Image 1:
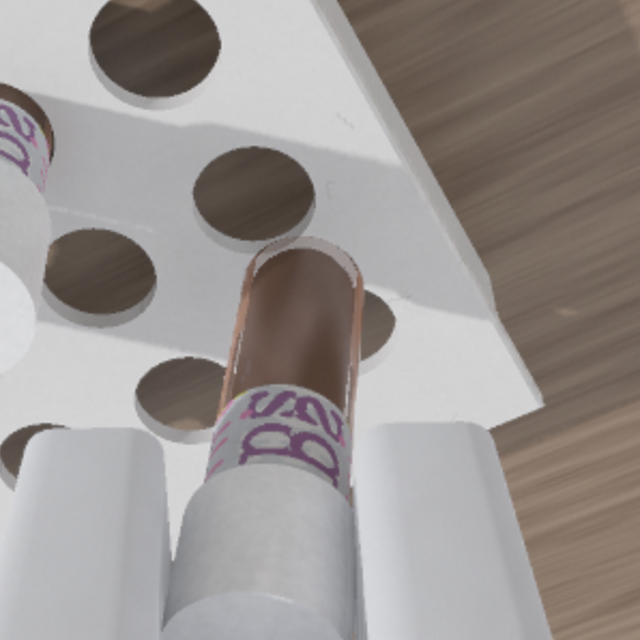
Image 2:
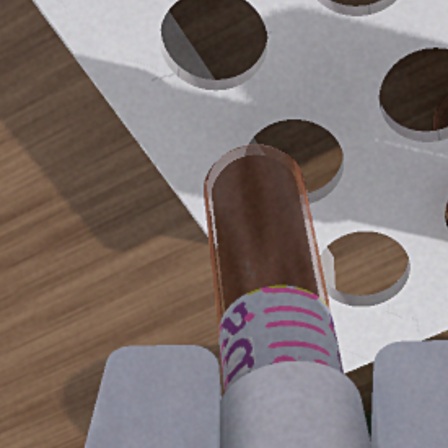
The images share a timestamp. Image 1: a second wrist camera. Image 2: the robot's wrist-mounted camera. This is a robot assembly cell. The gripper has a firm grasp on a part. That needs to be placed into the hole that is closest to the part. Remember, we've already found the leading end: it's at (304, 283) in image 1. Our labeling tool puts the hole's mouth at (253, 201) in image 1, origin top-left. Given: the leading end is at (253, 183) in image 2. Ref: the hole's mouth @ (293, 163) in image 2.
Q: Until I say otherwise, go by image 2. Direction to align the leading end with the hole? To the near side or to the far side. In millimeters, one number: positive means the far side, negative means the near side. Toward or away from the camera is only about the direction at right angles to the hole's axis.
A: 3
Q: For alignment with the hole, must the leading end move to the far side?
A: yes
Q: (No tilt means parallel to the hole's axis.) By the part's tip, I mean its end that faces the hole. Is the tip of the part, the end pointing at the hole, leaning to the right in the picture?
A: No
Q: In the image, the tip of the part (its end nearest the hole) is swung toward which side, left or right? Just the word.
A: left
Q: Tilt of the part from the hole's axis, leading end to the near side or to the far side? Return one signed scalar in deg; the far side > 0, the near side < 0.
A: -3
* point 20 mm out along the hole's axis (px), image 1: (255, 331)
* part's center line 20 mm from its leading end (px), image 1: (286, 417)
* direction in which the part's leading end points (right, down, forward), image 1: [0.09, -0.65, 0.76]
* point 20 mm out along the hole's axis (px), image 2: (295, 271)
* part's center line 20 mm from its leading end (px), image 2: (272, 307)
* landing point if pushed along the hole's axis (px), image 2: (254, 139)
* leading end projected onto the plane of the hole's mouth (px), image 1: (301, 230)
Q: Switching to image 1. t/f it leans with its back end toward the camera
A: true
